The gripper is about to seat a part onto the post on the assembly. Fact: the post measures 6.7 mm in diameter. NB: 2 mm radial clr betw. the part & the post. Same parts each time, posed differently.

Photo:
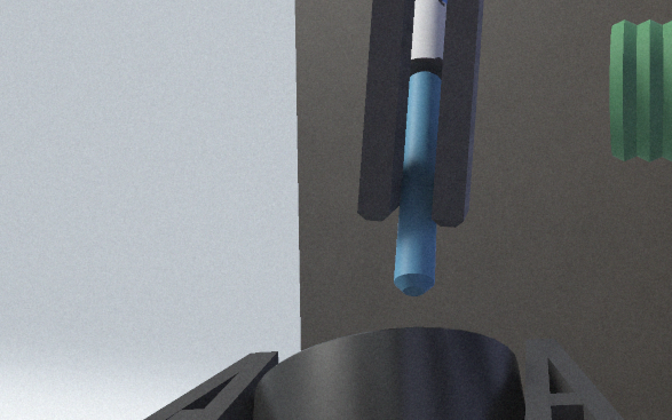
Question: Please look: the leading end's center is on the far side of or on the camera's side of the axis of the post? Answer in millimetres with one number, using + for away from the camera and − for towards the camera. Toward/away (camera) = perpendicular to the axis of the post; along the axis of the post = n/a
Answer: -0.1
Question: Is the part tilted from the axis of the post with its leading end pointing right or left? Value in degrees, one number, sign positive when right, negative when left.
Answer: -8
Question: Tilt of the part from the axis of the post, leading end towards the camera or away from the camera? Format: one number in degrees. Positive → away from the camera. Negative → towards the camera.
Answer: 2
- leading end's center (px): [390, 383]

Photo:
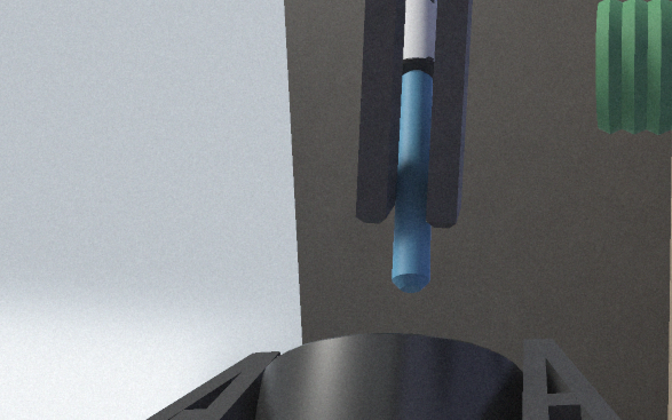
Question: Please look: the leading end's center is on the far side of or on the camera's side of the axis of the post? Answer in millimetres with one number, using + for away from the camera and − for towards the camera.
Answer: -9.8
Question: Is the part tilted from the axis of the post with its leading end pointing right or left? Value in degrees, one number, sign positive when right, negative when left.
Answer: 2
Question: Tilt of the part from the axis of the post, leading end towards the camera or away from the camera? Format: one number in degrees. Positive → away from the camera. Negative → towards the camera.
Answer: 5
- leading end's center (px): [396, 383]
